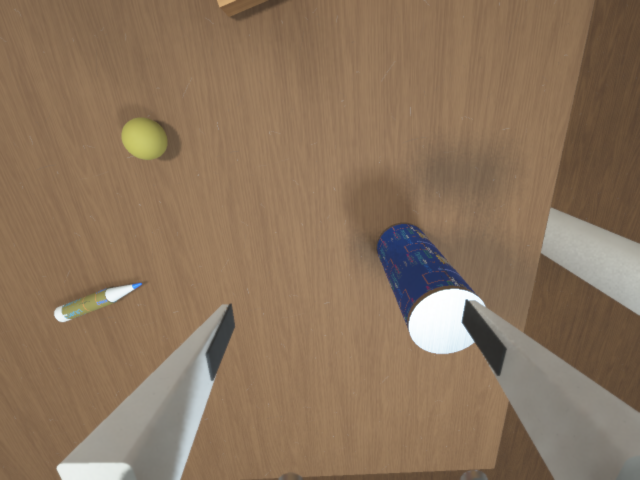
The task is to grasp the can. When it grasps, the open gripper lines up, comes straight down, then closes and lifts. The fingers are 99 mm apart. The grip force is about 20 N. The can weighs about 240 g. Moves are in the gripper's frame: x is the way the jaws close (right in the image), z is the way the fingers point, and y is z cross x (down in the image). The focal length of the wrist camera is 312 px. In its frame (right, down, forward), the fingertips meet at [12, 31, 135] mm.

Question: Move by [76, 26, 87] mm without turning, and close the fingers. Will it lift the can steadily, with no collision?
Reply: No.
